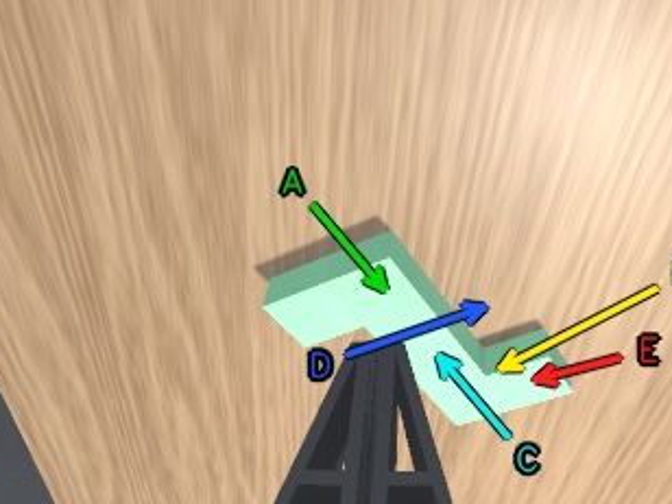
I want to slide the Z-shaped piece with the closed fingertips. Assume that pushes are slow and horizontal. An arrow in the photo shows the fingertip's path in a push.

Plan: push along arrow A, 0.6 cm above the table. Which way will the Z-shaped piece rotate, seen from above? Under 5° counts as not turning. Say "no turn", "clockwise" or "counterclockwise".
no turn
